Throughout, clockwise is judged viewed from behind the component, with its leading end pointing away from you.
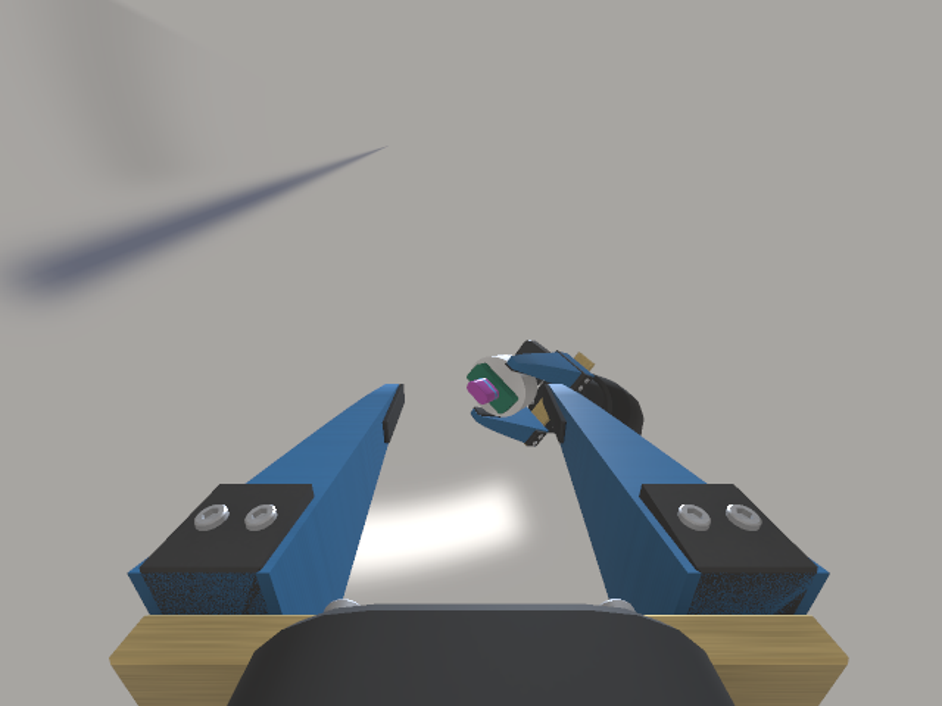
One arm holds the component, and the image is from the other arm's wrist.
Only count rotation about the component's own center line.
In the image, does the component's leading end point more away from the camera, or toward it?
toward
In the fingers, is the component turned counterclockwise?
yes
